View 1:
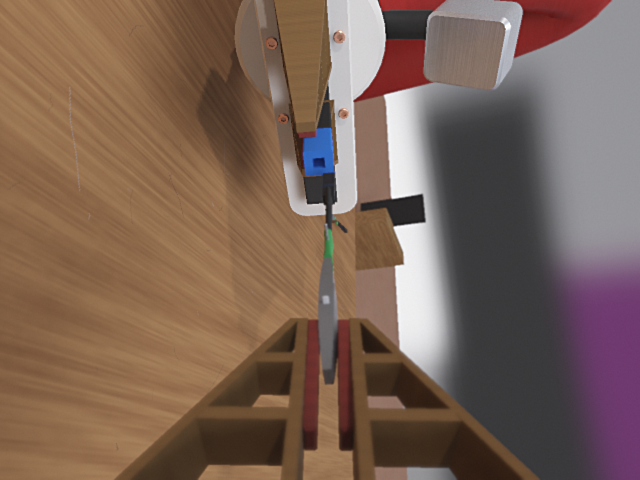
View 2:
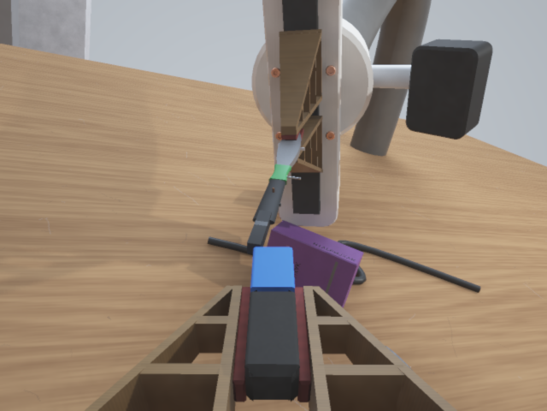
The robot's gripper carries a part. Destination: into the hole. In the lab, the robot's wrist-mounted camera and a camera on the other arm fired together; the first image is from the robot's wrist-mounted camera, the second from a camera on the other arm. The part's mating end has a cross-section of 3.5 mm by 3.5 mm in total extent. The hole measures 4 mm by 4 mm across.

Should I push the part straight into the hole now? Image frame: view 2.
Not yet. Tilt the part's tail end 10 deg left, pivoting on its tip. Roll it 2 deg clockwise, as seen from its tail end. Move the part 5 mm right and 3 mm away from the camera. Then push it straight in.
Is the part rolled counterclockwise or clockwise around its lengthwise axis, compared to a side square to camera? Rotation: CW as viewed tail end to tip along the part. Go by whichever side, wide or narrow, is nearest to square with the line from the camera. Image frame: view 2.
Clockwise
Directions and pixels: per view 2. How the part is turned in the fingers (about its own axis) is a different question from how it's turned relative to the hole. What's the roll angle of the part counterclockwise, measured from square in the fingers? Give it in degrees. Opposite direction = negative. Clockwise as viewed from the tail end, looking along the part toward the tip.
7
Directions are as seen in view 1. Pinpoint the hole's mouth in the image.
(318,163)
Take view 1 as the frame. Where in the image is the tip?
(328,177)
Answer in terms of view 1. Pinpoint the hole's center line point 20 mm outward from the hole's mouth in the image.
(319,200)
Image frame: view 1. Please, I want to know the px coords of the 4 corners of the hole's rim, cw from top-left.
(312,158), (324,157), (325,167), (313,168)
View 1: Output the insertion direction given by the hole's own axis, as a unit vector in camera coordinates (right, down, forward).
[-0.01, -0.68, 0.73]
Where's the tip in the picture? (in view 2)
(253,249)
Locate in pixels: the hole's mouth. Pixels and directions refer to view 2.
(272,262)
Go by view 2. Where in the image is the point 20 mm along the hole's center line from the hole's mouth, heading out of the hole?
(273,218)
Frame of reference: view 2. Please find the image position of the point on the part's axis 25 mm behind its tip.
(271,200)
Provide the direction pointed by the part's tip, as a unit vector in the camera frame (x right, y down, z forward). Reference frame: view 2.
[-0.17, 0.50, -0.85]
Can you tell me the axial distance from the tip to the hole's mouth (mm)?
2
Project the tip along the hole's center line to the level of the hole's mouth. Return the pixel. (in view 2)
(253,253)
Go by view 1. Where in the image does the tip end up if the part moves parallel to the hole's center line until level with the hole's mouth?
(328,174)
